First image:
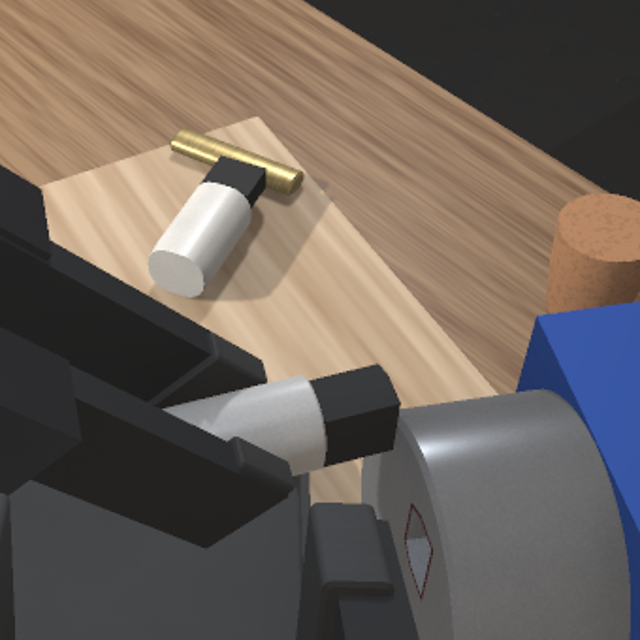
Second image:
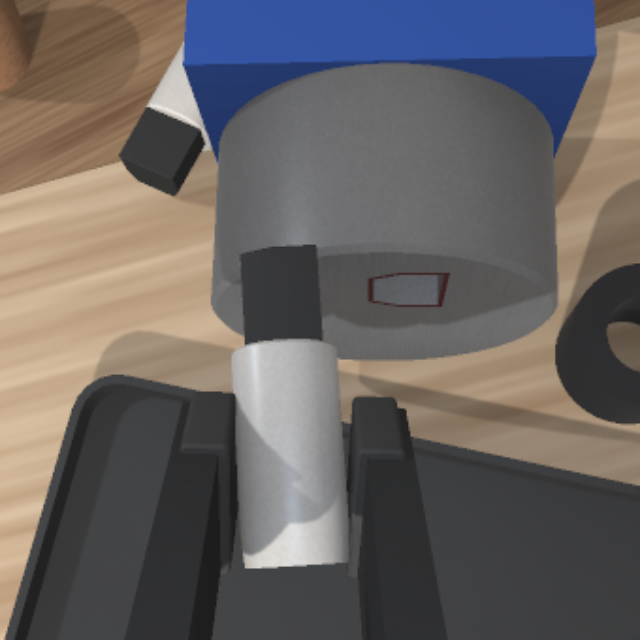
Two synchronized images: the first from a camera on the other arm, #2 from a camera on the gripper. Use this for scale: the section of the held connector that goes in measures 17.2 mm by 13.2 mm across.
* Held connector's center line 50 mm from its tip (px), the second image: (295, 543)
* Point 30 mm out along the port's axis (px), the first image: (283, 568)
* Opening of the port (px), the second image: (406, 290)
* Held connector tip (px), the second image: (278, 263)

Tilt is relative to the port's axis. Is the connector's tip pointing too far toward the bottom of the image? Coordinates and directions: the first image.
No

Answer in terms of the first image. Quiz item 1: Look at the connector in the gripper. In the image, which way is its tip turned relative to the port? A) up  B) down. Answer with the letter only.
A
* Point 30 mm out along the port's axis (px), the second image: (406, 435)
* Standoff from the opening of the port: 3 mm
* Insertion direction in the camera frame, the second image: [0.03, -0.98, 0.21]
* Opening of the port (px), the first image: (417, 548)
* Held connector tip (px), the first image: (387, 403)
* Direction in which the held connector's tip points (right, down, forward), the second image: [-0.06, -0.98, 0.16]

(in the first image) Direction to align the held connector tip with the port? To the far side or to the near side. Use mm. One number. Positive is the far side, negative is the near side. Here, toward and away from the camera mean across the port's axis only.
3

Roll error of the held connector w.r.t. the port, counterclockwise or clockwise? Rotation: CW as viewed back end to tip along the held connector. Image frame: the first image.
Clockwise
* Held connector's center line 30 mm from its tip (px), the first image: (254, 436)
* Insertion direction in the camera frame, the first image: [0.99, -0.15, 0.07]
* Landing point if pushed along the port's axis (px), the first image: (400, 401)
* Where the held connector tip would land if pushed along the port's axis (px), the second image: (278, 248)
